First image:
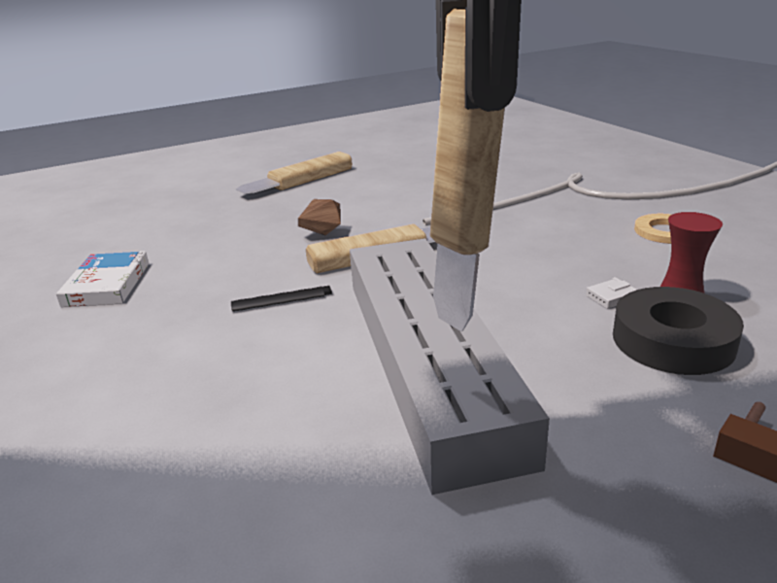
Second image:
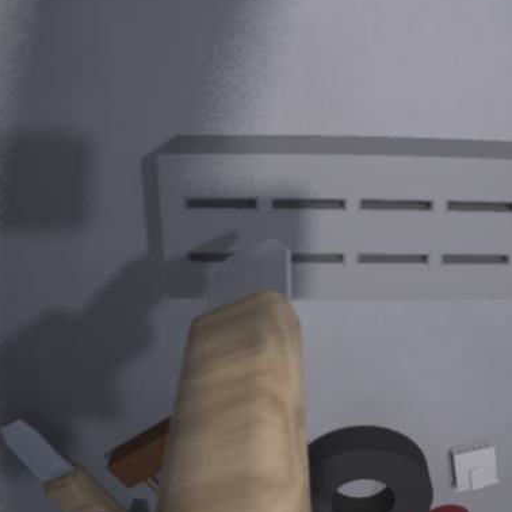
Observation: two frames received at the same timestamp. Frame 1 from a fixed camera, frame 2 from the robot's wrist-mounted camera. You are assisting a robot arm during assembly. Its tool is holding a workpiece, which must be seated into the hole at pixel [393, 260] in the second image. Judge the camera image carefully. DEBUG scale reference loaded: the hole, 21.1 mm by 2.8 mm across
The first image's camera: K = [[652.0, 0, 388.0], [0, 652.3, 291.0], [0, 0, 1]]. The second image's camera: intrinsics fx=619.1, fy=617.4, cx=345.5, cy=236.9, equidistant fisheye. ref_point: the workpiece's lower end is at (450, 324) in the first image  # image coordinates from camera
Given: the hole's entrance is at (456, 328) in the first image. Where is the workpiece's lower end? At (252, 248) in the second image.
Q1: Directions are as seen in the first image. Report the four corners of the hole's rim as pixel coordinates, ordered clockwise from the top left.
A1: (446, 317), (452, 316), (466, 340), (460, 341)
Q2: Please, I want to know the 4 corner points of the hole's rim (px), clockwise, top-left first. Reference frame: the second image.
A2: (358, 256), (427, 256), (426, 264), (358, 264)
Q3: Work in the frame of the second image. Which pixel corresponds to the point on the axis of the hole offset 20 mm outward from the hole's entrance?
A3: (401, 289)
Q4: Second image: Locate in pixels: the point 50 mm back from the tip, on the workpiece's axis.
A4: (240, 378)
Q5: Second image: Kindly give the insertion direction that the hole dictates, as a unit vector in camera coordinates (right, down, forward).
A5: [-0.05, -0.36, 0.93]
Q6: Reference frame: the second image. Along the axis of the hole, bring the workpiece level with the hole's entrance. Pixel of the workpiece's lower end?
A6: (261, 211)
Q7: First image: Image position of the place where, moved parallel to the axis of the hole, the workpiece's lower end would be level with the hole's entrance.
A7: (450, 384)
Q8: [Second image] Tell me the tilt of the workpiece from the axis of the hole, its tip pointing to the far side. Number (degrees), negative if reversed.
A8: -6
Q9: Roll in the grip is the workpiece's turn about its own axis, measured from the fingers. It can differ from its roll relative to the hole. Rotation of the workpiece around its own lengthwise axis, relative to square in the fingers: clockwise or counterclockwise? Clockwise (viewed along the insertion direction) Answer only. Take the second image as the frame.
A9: Counterclockwise
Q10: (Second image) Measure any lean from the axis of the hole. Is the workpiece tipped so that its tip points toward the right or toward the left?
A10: Its tip points toward the left.
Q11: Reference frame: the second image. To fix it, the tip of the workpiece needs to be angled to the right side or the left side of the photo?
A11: It needs to be angled to the right side.
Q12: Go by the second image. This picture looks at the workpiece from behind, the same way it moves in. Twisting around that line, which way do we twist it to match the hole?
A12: Clockwise.
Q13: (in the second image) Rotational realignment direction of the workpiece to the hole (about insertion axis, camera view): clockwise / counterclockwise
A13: clockwise
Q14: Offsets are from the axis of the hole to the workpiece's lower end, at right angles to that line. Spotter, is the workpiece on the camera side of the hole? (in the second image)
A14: Yes
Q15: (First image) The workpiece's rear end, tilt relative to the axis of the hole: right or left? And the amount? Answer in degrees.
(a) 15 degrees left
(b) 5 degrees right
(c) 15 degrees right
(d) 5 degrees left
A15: b
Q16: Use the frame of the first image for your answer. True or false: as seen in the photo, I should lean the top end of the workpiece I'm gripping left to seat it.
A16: True
